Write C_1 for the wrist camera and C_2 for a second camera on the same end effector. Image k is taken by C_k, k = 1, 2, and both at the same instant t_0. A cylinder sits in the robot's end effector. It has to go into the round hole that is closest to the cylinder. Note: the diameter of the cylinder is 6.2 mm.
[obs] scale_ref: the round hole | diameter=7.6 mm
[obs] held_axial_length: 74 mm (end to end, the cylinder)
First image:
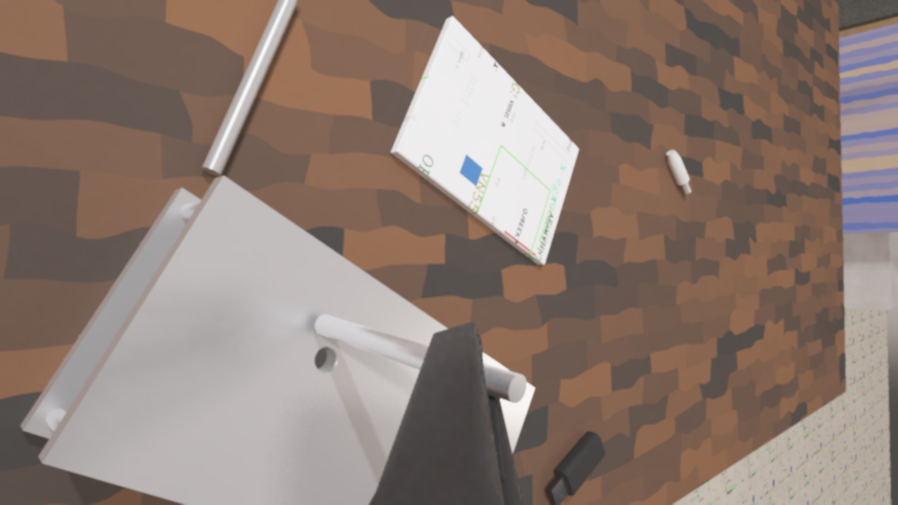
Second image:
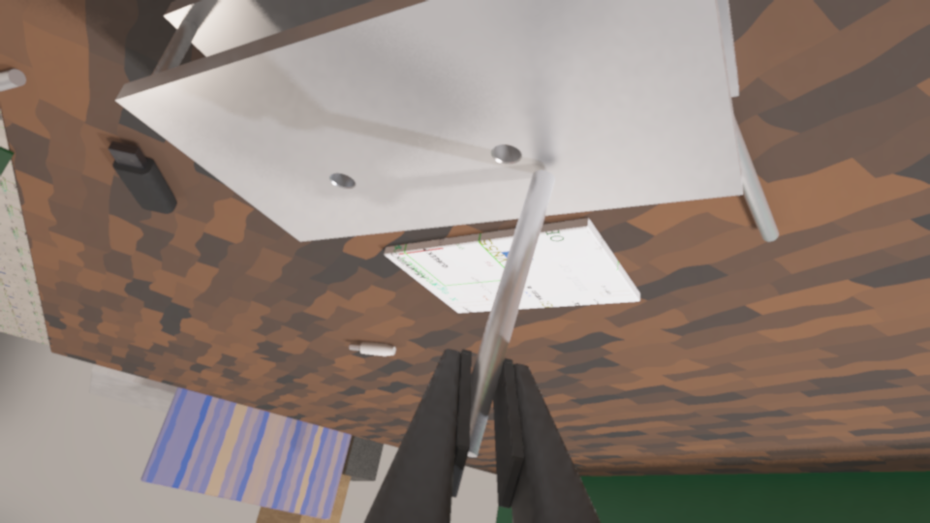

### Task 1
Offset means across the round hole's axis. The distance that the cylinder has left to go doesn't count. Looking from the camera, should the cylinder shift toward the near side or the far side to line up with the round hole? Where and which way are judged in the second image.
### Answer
Near side

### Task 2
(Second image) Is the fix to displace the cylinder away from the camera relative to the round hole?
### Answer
No

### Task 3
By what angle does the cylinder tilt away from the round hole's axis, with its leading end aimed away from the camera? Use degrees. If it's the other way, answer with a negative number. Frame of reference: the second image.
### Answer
1

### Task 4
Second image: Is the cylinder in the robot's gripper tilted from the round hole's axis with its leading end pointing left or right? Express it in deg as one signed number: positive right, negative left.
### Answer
7

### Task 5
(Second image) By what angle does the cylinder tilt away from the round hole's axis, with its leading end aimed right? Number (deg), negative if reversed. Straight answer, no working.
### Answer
7

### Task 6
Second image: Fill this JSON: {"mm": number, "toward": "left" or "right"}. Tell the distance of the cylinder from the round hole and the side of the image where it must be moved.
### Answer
{"mm": 10.7, "toward": "left"}
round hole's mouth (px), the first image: (326, 359)
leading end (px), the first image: (323, 324)
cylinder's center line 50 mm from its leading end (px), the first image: (438, 362)
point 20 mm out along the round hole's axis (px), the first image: (362, 368)
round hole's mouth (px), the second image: (506, 154)
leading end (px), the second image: (543, 177)
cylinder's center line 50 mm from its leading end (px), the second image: (493, 348)
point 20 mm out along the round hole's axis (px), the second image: (495, 218)
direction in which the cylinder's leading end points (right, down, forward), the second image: [0.29, -0.85, 0.45]
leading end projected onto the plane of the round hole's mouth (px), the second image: (544, 169)
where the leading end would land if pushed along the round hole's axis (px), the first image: (319, 324)
